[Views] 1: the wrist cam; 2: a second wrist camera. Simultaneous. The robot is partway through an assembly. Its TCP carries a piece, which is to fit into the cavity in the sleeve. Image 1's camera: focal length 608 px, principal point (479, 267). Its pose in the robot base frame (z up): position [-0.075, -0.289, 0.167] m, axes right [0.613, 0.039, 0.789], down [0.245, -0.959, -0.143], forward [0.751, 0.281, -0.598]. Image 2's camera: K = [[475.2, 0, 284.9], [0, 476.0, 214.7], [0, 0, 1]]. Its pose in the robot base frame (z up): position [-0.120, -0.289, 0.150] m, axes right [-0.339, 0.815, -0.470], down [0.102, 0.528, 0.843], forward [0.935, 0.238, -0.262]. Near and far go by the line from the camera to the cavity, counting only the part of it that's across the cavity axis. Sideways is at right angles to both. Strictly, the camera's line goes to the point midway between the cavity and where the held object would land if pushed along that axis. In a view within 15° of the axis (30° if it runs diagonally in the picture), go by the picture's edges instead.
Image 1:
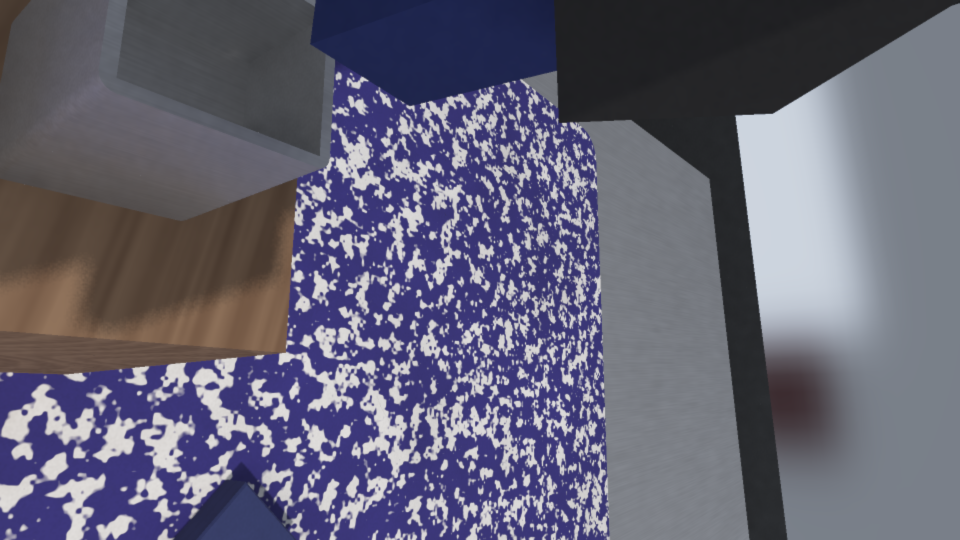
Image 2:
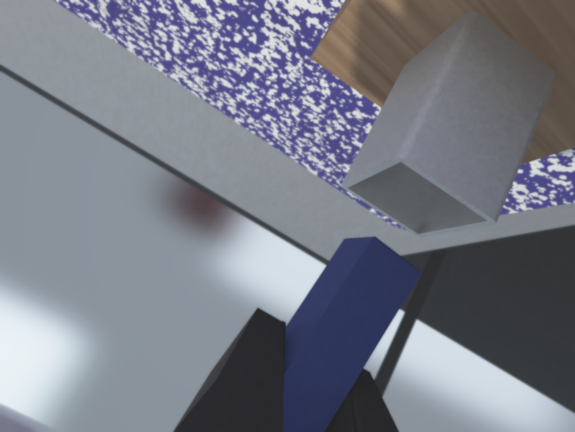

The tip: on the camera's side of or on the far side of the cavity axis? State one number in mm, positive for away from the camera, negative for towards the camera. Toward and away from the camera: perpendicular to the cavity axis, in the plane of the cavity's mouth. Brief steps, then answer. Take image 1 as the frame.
Image 1: tip at (366, 28), cavity at (239, 41)
Image 2: tip at (381, 253), cavity at (410, 202)
Let g be the gap along the axis, d the offset away from image 1's camera, and s the offset downward in image 1
s ≈ 5.0 mm
In image 1 it looks 11.1 mm out along the axis: 0.66 g + 0.75 d - 0.04 s = 11.1
In image 2 it looks 10.8 mm out along the axis: 0.92 g + 0.36 d + 0.17 s = 10.8
Solving: g = 7.5 mm, d = 8.5 mm
Final answer: +8.5

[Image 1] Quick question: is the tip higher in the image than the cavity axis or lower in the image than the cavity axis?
Lower

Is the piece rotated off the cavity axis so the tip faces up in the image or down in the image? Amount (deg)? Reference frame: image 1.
Up, 7 degrees
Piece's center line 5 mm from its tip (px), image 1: (404, 15)
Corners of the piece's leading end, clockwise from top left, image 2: (347, 238), (375, 236), (419, 270), (386, 267)
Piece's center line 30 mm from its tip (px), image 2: (292, 392)
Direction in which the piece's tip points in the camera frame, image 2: [0.56, -0.80, 0.19]
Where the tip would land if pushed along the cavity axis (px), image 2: (397, 219)
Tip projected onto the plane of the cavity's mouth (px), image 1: (319, 55)

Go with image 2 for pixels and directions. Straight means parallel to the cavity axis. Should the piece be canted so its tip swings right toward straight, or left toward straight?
Left

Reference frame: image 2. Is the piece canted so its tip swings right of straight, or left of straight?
Right

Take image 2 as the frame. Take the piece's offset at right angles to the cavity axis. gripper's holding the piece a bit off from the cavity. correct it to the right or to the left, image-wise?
to the right

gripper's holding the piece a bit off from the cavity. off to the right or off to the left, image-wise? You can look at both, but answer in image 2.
to the left
